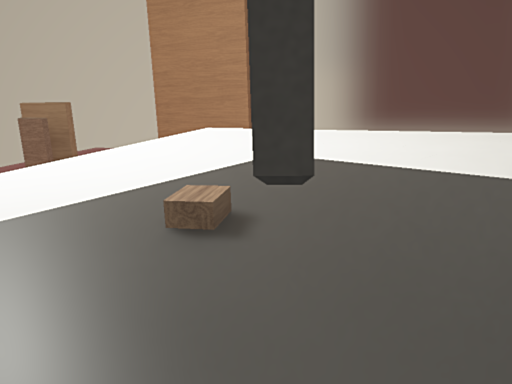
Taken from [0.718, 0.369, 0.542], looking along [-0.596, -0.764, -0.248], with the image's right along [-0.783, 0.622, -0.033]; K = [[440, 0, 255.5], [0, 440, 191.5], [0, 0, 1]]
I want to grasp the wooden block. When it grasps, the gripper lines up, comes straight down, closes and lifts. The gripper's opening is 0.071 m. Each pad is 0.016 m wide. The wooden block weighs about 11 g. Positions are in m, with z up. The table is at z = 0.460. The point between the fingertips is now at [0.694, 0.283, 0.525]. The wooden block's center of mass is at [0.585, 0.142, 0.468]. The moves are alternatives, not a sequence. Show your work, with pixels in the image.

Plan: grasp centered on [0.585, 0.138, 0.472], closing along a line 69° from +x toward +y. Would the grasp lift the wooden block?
Open fingertips: [187, 186] and [207, 214]
Their height above the table: 0.012 m
Way in: clear.
The fingers overlap it by 0.005 m from their tips.
Width at the pads: 0.047 m
Once gripped, the pads press on it head-on.
Weight: about 11 g
Center of mass: [199, 205], 0.001 m horizontally from the middle of where it's gripped
The pads can hold that.
Answer: Yes

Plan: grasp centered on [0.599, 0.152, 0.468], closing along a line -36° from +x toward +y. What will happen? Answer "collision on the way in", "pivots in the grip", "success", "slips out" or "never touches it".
Open fingertips: [126, 217] and [249, 211]
Their height above the table: 0.008 m
Way in: clear.
The fingers overlap it by 0.009 m from their tips.
Width at the pads: 0.031 m
Once gripped, the pads press on it about 10° from head-on.
Weight: about 11 g
Center of mass: [199, 205], 0.015 m horizontally from the middle of where it's gripped
The pads can hold that.
Answer: success

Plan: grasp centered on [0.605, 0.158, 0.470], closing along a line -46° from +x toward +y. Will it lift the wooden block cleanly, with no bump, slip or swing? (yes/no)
Open fingertips: [122, 215] and [245, 216]
Their height above the table: 0.010 m
Way in: clear.
The fingers overlap it by 0.007 m from their tips.
They only catch its edge, so the first finger pushes it aside.
Answer: no

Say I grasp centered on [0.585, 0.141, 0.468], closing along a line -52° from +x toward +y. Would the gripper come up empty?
Open fingertips: [146, 203] and [254, 207]
Their height above the table: 0.008 m
Way in: clear.
The fingers overlap it by 0.008 m from their tips.
Width at the pads: 0.029 m
Once gripped, the pads press on it head-on.
Weight: about 11 g
Center of mass: [199, 205], 0.001 m horizontally from the middle of where it's gripped
The pads can hold that.
Answer: No
